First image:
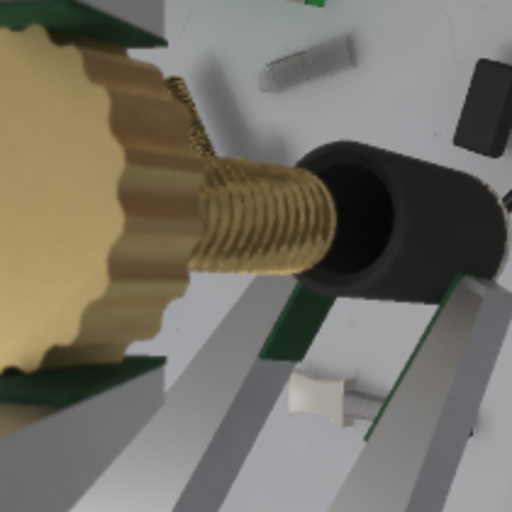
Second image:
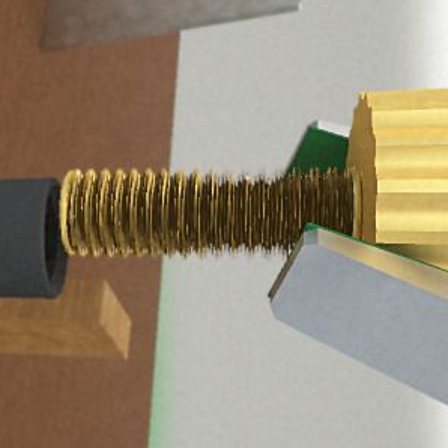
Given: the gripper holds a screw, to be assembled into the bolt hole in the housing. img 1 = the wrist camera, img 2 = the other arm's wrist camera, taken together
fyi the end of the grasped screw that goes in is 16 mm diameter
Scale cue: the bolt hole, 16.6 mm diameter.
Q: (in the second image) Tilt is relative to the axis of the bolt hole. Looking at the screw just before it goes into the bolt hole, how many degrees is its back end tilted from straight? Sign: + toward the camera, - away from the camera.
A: +2°
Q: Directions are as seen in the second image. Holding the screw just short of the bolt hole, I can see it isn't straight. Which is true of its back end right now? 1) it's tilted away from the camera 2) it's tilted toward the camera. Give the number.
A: 2
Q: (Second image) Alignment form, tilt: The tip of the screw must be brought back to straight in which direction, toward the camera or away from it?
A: The tip must be brought back 2° toward the camera.
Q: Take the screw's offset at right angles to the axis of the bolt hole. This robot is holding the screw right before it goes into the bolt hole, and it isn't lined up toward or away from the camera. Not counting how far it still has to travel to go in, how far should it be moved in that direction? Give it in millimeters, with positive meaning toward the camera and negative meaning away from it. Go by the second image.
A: -3.3 mm
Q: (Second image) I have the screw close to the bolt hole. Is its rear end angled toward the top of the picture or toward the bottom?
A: Bottom
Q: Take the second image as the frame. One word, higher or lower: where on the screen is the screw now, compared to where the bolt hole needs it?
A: higher
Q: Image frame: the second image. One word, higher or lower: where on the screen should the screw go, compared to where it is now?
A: lower
